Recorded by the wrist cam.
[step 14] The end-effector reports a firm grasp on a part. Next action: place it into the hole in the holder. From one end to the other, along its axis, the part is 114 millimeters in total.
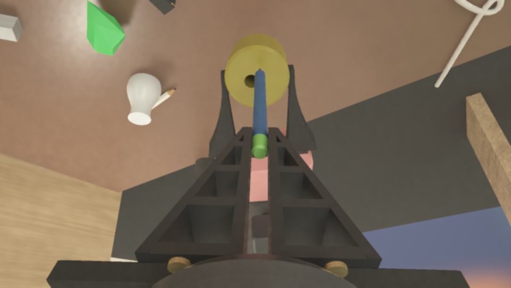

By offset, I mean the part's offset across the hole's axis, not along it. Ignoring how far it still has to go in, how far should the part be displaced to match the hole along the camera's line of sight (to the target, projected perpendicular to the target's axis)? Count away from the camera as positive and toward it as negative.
+11.5 mm

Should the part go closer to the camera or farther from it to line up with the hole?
Farther

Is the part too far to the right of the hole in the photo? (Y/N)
Y

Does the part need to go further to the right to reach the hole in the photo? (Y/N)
N

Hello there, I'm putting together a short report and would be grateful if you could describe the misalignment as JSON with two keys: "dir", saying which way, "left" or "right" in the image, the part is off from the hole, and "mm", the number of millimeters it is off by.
{"dir": "right", "mm": 5.9}
